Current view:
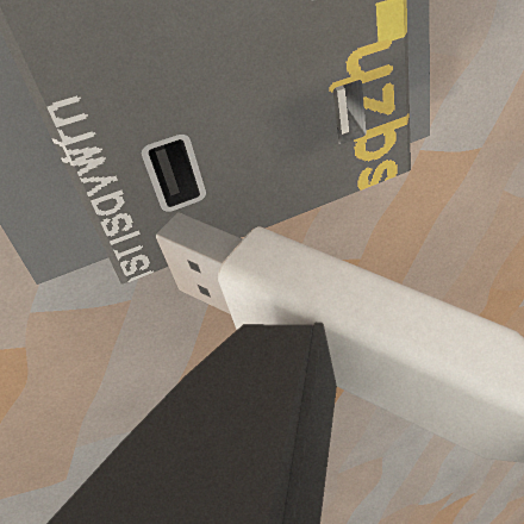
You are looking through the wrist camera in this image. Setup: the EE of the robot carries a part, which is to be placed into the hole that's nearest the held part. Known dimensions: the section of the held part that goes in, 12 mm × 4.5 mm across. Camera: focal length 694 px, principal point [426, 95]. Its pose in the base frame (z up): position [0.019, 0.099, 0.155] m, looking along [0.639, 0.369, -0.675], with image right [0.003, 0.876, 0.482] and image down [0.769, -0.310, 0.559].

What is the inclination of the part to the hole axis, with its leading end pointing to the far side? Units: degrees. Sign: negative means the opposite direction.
+2
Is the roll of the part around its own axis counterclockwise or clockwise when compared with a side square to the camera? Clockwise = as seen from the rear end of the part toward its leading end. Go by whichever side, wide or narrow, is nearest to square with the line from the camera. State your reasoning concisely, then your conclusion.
Across its leading end, its midline runs from [166, 263] to [189, 239]
Square to the camera, that would run from [169, 267] to [186, 236]
So it's rolled about 26° clockwise
=> clockwise
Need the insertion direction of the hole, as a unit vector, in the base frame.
[0.00, 0.00, -1.00]
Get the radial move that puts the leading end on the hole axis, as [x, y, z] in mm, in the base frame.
[0.0, 3.1, 0.0]
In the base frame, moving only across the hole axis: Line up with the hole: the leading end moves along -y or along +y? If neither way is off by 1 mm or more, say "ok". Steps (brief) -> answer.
Move right ≈ 3.1 mm, along [0.00, 1.00, 0.00]
Move to the far side ≈ 0.0 mm, along [1.00, 0.00, 0.00]
y: 3.1 × 1.0 + 0.0 × 0.0 = 3.1 mm
=> +y
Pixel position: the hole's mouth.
[175, 174]
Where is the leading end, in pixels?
[178, 251]
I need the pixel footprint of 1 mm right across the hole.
7.0
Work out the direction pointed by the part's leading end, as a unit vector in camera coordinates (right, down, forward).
[-0.89, -0.26, 0.37]
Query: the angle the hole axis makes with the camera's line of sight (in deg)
43
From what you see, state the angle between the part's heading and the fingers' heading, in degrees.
65
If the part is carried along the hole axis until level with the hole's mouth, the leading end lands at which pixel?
[154, 181]
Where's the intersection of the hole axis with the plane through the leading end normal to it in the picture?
[200, 242]
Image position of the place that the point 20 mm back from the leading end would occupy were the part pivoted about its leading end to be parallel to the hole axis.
[219, 373]
